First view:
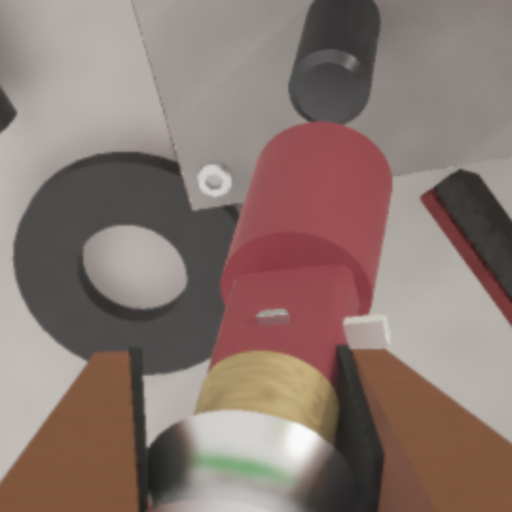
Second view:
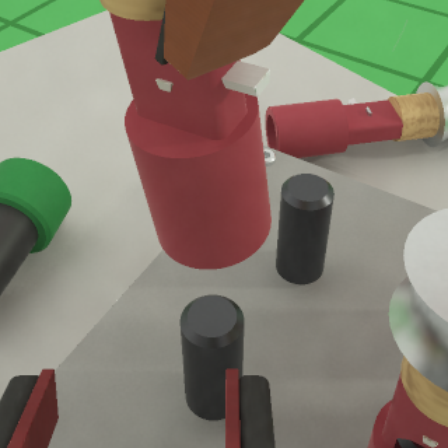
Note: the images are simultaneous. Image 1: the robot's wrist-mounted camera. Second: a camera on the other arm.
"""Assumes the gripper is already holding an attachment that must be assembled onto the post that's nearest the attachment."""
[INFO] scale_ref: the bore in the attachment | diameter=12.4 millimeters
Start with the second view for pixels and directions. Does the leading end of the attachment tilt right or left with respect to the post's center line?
right

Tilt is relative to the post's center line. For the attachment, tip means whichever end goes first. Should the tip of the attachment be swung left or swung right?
It should be swung left.

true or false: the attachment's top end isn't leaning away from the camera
true

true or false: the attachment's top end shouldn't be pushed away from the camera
false

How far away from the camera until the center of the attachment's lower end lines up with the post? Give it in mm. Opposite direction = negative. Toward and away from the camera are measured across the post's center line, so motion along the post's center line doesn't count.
1
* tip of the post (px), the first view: [328, 92]
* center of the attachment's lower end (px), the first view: [322, 180]
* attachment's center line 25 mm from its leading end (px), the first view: [292, 308]
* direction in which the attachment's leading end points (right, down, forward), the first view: [0.23, -0.71, 0.67]
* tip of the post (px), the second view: [212, 316]
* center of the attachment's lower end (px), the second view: [214, 223]
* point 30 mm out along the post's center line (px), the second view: [209, 193]
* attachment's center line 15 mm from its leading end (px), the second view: [199, 152]
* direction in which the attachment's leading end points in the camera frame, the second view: [0.12, 0.72, 0.68]
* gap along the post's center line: 25 mm
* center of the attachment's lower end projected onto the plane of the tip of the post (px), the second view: [215, 323]
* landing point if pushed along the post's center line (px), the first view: [339, 97]

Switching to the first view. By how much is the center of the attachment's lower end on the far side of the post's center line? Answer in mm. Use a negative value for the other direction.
0

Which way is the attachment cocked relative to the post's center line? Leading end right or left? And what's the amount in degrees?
1.5° right
